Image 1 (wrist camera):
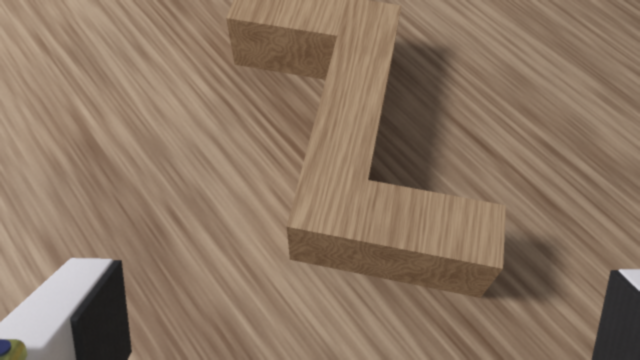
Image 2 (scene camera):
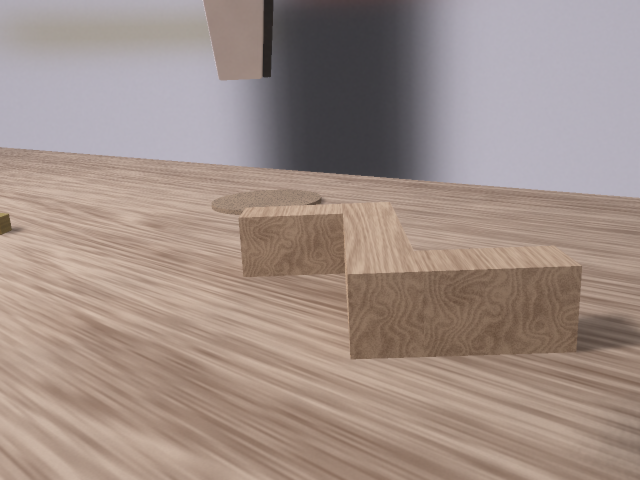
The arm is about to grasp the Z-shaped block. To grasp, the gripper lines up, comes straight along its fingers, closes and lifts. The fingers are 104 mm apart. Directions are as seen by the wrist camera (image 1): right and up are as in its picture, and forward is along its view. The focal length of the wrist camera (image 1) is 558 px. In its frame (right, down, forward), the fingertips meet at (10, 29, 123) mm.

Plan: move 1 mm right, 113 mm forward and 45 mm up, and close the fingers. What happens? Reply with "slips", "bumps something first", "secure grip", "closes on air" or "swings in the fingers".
secure grip
